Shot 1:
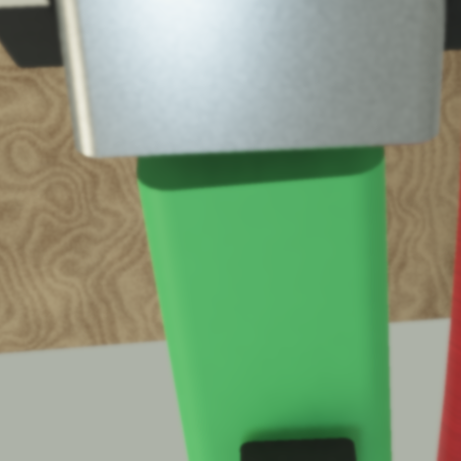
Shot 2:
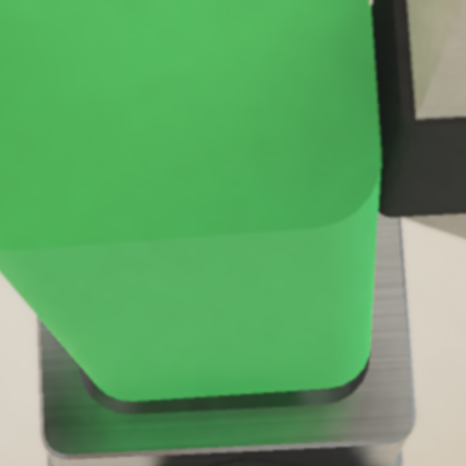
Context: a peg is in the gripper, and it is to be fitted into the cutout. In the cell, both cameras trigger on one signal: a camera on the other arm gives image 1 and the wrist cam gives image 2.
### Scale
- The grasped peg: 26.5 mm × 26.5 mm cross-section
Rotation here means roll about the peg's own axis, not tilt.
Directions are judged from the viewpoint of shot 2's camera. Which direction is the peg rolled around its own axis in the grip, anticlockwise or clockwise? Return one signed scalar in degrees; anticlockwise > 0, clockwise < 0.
0.1
